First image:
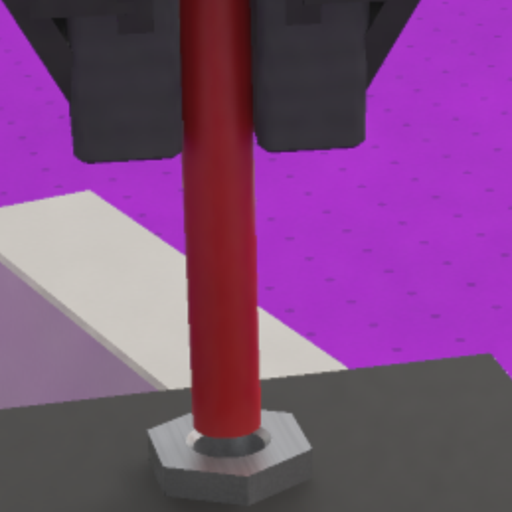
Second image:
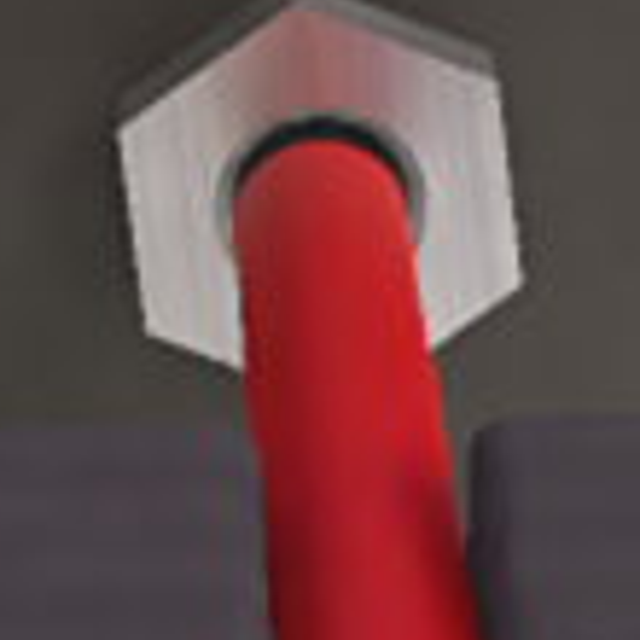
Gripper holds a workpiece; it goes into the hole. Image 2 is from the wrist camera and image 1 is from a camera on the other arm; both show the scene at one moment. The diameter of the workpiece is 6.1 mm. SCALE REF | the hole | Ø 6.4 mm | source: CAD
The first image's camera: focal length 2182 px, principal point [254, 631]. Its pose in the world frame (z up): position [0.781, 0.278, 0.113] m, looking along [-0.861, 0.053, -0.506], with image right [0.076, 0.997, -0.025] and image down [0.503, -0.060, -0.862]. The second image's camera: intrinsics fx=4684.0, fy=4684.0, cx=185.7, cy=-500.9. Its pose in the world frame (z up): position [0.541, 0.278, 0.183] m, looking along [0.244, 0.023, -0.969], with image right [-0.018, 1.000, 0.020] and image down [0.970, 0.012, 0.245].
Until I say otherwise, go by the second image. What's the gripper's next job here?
It's lined up and straight, so slide it straight in.
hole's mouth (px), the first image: [228, 439]
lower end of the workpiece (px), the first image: [227, 423]
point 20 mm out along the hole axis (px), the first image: [221, 224]
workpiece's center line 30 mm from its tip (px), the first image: [215, 88]
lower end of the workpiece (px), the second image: [319, 223]
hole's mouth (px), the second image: [321, 208]
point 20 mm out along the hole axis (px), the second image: [351, 460]
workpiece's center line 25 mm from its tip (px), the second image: [359, 555]
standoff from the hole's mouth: 2 mm
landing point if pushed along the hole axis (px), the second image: [317, 206]
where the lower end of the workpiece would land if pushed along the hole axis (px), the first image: [227, 439]
